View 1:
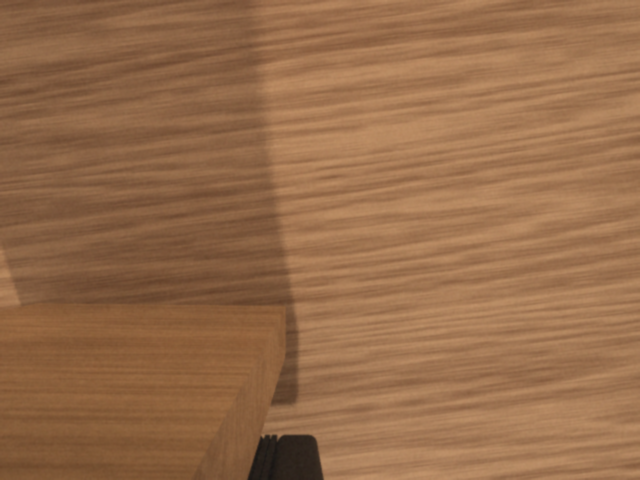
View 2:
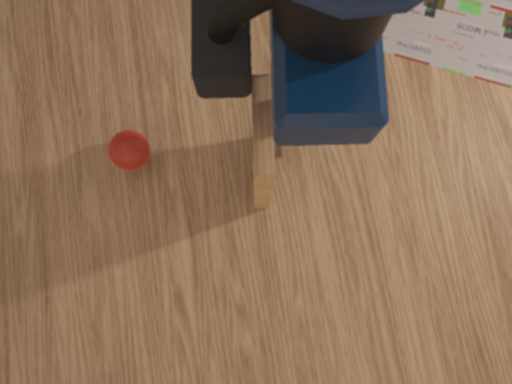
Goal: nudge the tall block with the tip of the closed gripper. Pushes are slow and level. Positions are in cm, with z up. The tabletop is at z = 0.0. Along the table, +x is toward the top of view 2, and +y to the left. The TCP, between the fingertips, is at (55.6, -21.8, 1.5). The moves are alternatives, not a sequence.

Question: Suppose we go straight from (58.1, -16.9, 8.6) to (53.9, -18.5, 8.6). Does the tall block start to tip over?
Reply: Yes.

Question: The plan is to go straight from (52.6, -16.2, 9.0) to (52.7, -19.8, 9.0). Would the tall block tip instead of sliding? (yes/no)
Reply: yes
